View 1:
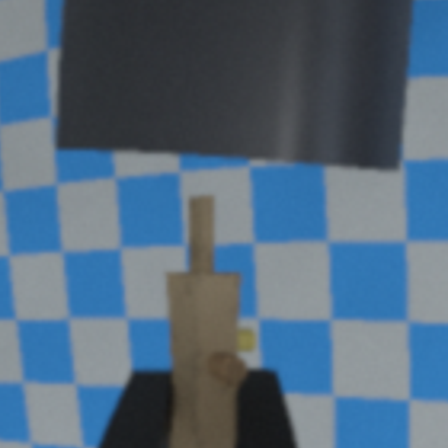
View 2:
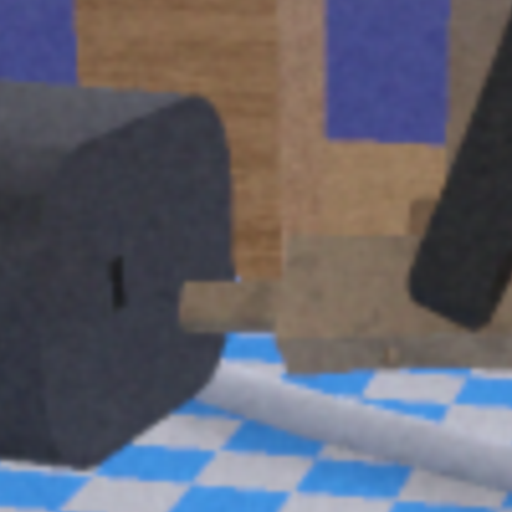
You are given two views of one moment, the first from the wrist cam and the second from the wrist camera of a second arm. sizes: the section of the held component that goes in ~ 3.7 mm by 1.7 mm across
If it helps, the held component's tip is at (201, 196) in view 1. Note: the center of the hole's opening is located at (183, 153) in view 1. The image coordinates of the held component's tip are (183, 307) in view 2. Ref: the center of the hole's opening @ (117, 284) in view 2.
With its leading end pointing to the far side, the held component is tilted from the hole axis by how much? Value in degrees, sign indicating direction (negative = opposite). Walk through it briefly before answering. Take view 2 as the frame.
If it were straight, the held component would be seen about 66° from end-on
It's seen about 72° from end-on
Its back end leans 72 - 66 = 6° to the far side, so its leading end points to the near side
Answer: -6

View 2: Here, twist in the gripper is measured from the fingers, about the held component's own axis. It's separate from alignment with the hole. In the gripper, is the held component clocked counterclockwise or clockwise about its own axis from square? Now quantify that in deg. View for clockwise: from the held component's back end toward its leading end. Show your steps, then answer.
Across its leading end, its midline runs from (180, 327) to (187, 287)
Square in the fingers, that would run from (183, 330) to (183, 283)
So it's rolled about 27° clockwise
Answer: 27 degrees clockwise

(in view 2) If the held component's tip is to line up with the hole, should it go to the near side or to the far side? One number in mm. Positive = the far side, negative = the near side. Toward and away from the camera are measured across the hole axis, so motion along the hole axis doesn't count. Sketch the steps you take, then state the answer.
View 2: leading end at (183, 307), hole at (117, 284)
View 1: leading end at (201, 196), hole at (183, 153)
Let g be the gap along the axis, d the offset away from view 2's camera, and s the offset downward in view 2
s ≈ 1.2 mm
In view 2 it looks 5.5 mm out along the axis: 0.9 g + 0.43 d = 5.5
In view 1 it looks 2.4 mm across the axis (right is positive): 0.98 d + 0.17 s = 2.4
Solving: g = 5.0 mm, d = 2.2 mm
Answer: -2.2

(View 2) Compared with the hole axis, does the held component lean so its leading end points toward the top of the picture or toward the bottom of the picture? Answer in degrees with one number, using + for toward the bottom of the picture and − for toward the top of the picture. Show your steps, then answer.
Leading end at (183, 307)
20 mm back along its center line: (422, 303)
If it were straight, that would be at (415, 332)
The difference has a component of 29.9 px toward the top of the picture
At about 13.08 px/mm, that's 29.9 / 13.08 = 2.3 mm
Its back end leans asin(2.3 / 20) = 7° that way, so its leading end points toward the bottom of the picture
Answer: 7

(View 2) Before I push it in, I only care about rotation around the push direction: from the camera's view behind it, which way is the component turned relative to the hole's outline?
Clockwise

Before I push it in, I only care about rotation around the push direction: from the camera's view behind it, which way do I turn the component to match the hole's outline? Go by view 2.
Counterclockwise
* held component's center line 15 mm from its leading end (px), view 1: (202, 322)
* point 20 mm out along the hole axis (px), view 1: (174, 320)
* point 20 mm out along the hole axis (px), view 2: (348, 308)
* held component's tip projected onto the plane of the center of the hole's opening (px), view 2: (128, 301)
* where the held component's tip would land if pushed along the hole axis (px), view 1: (203, 154)
